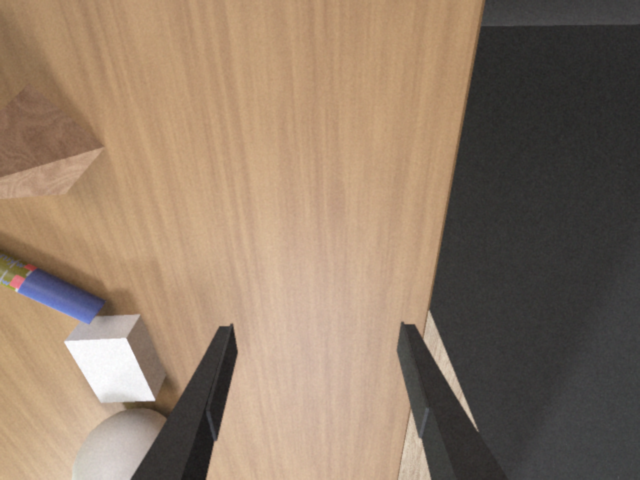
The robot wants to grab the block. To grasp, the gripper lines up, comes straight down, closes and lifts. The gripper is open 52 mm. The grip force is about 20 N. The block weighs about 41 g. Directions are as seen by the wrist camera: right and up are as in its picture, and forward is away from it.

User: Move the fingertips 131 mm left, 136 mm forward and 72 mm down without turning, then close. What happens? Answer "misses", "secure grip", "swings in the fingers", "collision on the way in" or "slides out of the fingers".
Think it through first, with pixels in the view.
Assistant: Open fingertips: (96, 386) and (170, 385)
Their height above the table: 10 mm
Way in: clear.
The fingers overlap it by 11 mm from their tips.
Width at the pads: 36 mm
Once gripped, the pads press on it head-on.
Weight: about 41 g
Center of mass: (120, 359), 27 mm horizontally from the middle of where it's gripped
The pads can hold that.
Answer: secure grip

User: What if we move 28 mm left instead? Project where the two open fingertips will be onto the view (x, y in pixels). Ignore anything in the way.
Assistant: (148, 337) and (311, 336)

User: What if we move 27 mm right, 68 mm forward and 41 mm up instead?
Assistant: (319, 221) and (421, 220)

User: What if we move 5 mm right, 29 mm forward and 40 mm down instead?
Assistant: (265, 417) and (394, 415)

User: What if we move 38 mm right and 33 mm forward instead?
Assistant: (347, 315) and (472, 314)

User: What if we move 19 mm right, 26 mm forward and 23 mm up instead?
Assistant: (300, 259) and (432, 258)

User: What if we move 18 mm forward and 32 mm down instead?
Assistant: (247, 412) and (387, 410)

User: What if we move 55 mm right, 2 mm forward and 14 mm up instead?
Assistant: (405, 291) and (563, 290)

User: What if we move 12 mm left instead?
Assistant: (197, 337) and (360, 336)
